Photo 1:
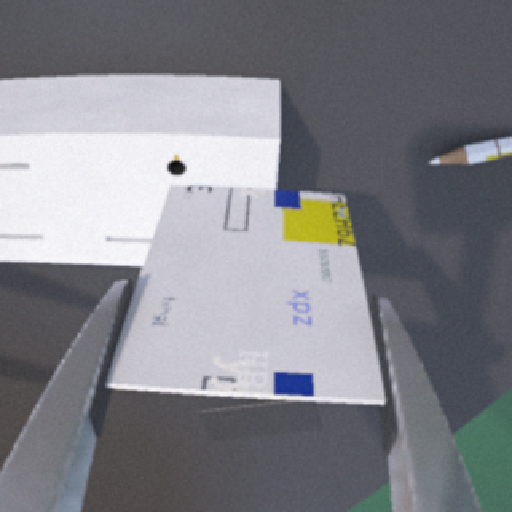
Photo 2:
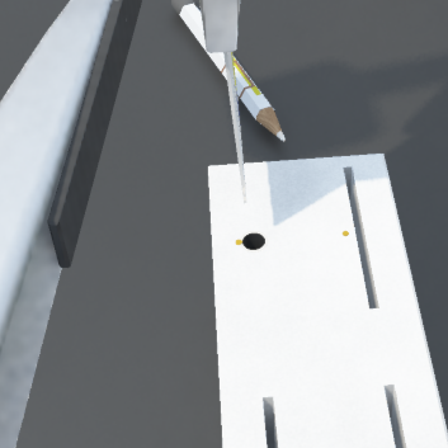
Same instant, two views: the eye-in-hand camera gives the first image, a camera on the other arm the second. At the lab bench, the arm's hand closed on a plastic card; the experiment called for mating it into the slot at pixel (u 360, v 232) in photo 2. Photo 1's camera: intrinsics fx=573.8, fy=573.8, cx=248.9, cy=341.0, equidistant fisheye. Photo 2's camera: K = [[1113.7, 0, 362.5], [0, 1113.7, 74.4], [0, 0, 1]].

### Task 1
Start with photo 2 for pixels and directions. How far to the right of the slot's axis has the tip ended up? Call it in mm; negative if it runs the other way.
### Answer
-36
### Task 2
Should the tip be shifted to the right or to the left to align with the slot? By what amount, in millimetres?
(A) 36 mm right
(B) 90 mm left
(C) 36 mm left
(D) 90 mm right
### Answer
A
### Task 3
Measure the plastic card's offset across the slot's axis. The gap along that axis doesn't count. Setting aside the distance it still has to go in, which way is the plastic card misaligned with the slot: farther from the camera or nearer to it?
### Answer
Farther
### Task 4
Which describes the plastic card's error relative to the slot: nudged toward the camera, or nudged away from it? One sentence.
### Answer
It's nudged away from the camera.
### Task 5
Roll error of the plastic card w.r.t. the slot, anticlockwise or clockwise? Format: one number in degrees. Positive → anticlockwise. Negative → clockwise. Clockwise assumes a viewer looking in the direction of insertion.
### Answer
0
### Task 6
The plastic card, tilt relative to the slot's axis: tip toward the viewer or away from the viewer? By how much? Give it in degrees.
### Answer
0 deg
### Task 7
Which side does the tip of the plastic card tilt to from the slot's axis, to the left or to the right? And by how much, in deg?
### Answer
4 deg right
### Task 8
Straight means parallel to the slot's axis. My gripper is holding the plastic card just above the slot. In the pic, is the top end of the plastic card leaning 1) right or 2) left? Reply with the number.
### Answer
2
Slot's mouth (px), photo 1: (179, 242)
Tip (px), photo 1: (257, 189)
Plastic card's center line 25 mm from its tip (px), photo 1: (255, 230)
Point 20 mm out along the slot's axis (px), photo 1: (171, 276)
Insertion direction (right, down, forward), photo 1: [0.04, -0.71, 0.70]
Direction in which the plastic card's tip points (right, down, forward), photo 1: [0.04, -0.66, 0.75]
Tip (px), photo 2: (239, 139)
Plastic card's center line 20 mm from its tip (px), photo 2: (233, 87)
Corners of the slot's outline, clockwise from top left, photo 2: (343, 166), (351, 166), (379, 307), (369, 308)
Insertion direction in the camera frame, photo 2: [-0.04, 0.77, 0.63]
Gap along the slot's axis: 15 mm
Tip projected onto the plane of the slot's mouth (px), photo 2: (241, 175)
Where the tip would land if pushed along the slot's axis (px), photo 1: (258, 166)
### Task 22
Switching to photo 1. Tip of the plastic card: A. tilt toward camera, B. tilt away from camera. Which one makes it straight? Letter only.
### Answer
A
